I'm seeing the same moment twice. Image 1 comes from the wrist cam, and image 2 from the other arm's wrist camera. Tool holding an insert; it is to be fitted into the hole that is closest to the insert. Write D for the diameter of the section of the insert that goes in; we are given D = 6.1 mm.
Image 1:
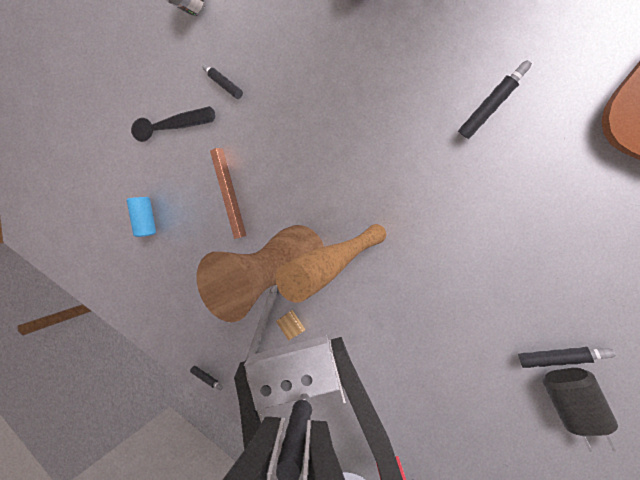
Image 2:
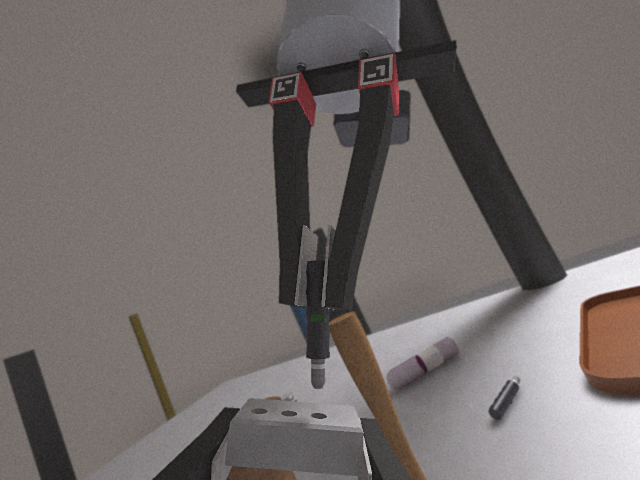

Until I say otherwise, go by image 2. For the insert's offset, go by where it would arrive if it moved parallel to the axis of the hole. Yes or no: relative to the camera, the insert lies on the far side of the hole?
No

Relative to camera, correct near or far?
Far

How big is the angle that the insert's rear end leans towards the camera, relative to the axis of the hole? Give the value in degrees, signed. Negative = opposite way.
1
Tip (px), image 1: (305, 396)
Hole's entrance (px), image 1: (306, 380)
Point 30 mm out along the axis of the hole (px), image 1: (303, 407)
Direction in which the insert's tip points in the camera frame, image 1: [0.08, -0.03, 1.00]
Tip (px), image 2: (318, 387)
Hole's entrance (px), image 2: (318, 415)
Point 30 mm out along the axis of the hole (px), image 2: (323, 341)
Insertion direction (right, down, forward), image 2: [-0.07, 0.97, -0.22]
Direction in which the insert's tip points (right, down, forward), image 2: [0.00, 0.98, -0.20]
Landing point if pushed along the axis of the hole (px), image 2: (316, 418)
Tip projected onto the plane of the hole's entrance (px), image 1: (306, 386)

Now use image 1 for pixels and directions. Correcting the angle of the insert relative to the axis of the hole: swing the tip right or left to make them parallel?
Left

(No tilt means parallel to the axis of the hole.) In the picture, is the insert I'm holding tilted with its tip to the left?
No
